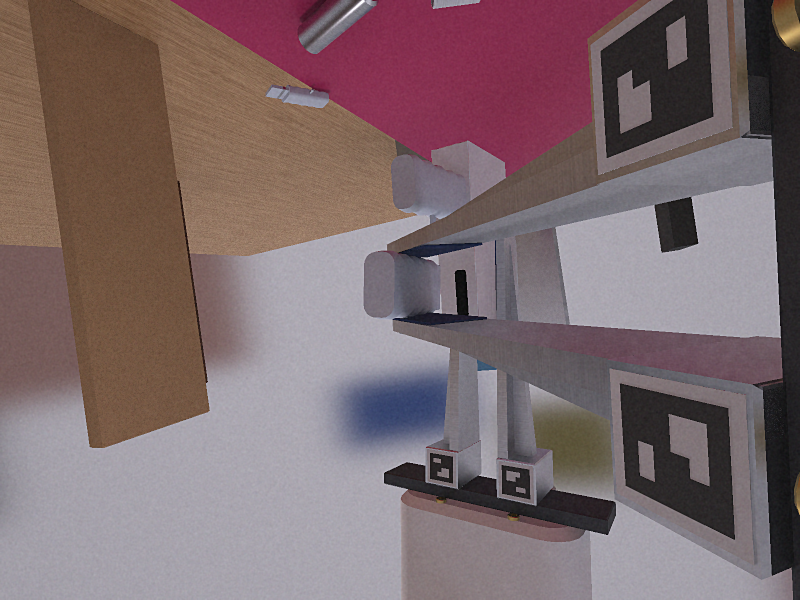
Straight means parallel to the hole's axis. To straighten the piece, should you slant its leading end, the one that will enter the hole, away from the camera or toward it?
toward
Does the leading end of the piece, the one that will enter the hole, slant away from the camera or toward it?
away
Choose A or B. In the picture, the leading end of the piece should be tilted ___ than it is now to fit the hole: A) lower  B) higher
B
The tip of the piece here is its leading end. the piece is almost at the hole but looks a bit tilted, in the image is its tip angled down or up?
its tip is angled down.
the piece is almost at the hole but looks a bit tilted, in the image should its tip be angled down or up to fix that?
its tip should be angled up.
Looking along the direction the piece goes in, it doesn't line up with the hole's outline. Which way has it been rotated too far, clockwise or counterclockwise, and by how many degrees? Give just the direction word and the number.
clockwise 4
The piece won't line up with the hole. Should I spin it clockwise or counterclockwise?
Spin it 4° counterclockwise.
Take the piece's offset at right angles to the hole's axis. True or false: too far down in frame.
False
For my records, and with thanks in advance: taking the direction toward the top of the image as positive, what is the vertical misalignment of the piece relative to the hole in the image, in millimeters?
+3.4 mm
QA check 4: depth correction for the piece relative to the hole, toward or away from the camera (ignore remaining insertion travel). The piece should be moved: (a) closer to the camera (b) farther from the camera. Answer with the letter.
a
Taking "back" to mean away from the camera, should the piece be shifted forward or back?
forward
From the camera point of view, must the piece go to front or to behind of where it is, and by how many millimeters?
To front, 3.3 mm
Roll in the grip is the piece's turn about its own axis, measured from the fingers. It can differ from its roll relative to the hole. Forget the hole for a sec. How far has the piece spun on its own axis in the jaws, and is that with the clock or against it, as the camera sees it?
4 degrees with the clock
